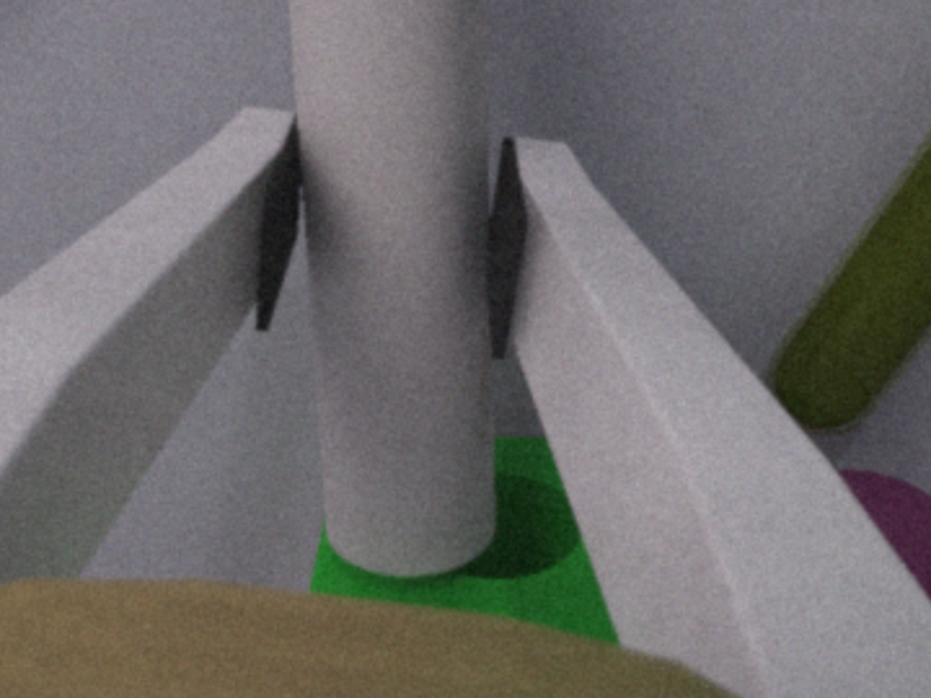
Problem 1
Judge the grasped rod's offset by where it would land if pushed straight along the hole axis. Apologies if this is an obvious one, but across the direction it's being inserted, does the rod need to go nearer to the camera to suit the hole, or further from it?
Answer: further
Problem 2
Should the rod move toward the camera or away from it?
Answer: away
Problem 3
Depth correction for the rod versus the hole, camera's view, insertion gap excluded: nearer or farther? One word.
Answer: farther
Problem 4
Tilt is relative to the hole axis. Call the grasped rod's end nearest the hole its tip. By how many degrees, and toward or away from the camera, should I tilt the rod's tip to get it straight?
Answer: 5 degrees, away from the camera.
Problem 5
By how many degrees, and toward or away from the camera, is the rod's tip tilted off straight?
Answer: 5 degrees, toward the camera.
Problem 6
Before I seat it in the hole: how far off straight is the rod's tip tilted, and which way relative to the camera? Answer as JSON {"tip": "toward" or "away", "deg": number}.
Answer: {"tip": "toward", "deg": 5}
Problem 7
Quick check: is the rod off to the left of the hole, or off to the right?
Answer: It's off to the left.
